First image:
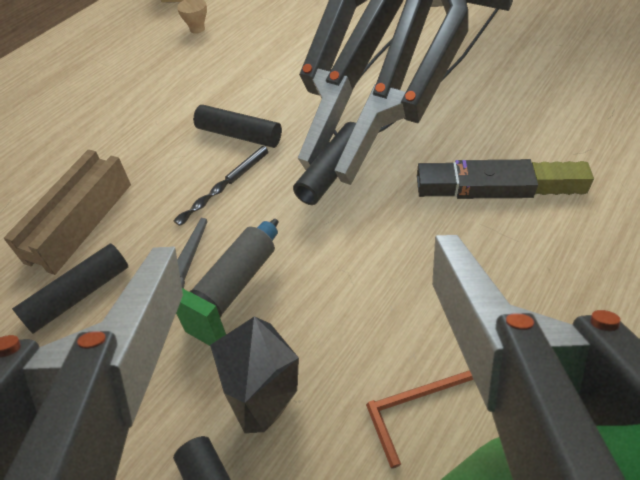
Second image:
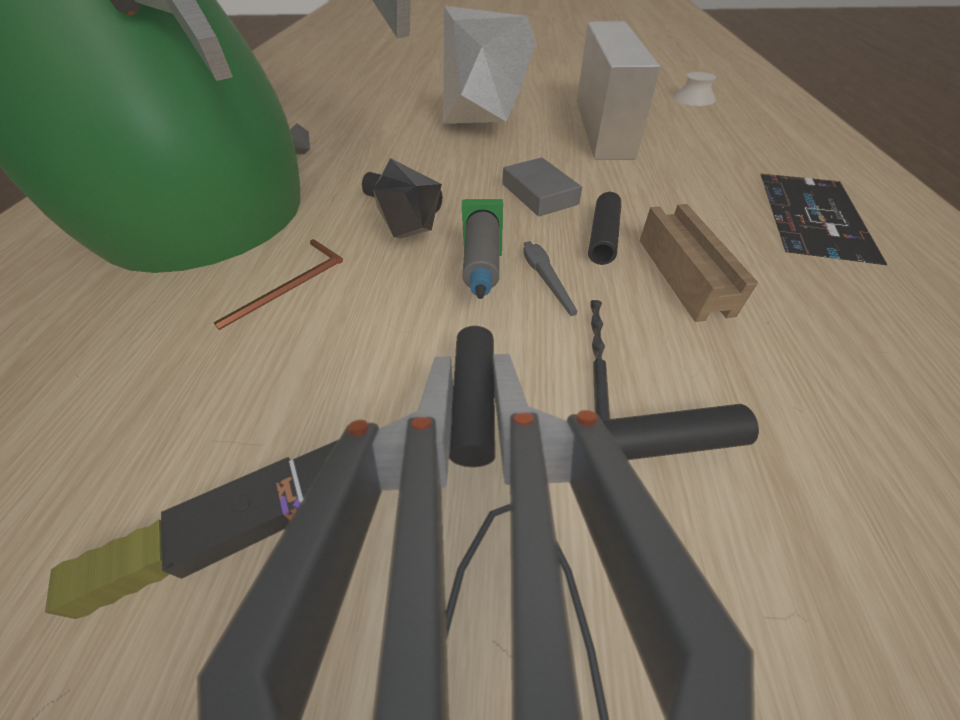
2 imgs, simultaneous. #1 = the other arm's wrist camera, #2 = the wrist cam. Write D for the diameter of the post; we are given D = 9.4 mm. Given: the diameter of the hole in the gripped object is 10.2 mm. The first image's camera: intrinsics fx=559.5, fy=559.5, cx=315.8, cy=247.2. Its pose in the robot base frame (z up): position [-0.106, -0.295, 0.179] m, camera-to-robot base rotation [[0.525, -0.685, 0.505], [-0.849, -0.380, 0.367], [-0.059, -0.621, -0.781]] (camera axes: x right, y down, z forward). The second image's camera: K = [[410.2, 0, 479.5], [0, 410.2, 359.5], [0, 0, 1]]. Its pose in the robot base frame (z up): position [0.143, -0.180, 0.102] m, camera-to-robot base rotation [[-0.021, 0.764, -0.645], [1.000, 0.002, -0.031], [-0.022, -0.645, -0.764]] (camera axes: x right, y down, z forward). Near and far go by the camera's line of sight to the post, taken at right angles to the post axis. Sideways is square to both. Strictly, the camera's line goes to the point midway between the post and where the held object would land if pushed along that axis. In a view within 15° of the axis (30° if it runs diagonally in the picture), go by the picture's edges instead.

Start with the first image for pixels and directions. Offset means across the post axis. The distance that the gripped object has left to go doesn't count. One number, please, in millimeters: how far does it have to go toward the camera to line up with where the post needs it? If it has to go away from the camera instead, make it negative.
+0.8 mm
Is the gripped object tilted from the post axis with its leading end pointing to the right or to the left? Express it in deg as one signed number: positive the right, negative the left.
1
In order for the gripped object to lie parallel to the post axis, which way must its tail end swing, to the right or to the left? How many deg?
1° right
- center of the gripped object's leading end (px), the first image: (305, 194)
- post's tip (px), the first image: (276, 220)
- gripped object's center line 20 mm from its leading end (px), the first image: (326, 167)
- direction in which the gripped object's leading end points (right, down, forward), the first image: [-0.52, 0.69, -0.50]
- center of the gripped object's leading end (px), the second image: (475, 338)
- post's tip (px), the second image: (480, 296)
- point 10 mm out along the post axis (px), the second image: (479, 313)
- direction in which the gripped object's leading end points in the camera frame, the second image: [0.01, -0.76, 0.65]
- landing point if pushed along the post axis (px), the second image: (476, 300)
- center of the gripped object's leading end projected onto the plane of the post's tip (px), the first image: (279, 224)
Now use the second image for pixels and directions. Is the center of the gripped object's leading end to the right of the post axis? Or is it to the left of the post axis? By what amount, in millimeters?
1.4 mm left
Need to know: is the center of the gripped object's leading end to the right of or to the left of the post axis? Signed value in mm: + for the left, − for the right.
1.4
